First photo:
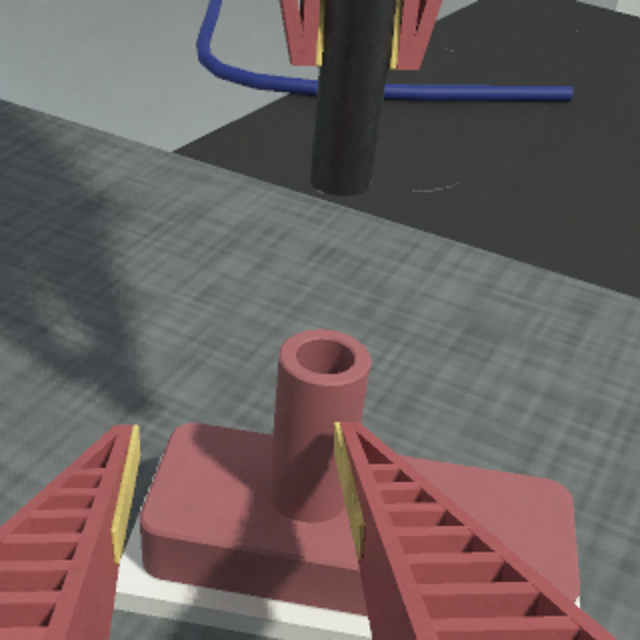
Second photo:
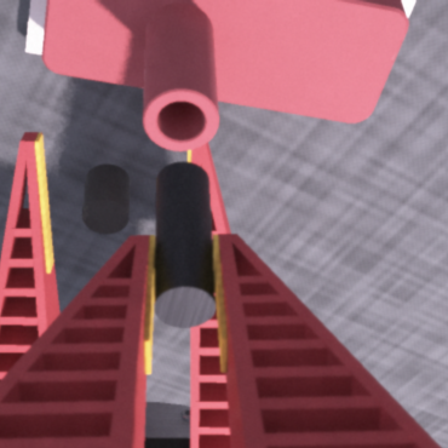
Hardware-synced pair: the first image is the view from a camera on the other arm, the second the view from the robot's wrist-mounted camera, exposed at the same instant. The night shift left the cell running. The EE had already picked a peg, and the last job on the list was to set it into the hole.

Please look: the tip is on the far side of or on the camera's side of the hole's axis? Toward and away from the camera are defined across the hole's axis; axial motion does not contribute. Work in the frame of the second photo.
Camera's side

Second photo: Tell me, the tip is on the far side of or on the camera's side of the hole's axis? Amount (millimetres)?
7.9 mm to the camera's side

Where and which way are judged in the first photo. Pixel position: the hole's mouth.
(325,355)

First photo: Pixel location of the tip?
(340,180)

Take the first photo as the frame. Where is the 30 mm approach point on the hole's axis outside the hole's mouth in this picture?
(343,204)

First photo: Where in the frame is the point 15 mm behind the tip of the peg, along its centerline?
(350,90)

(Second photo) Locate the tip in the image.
(182,182)

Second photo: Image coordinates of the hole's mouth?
(181,122)

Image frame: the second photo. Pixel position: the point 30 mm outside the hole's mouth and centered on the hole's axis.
(182,213)

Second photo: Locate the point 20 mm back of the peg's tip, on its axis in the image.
(184,255)

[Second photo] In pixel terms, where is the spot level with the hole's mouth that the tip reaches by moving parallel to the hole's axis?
(181,91)

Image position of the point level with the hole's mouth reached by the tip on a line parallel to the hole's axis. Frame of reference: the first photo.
(323,329)
